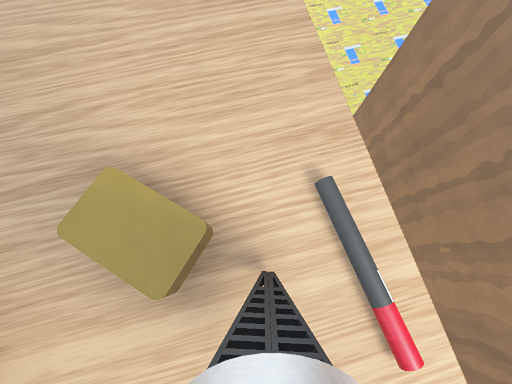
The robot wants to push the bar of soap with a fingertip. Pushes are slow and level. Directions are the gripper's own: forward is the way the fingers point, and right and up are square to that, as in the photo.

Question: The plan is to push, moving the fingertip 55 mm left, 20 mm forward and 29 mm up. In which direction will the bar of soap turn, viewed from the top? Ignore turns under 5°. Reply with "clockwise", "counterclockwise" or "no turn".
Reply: counterclockwise
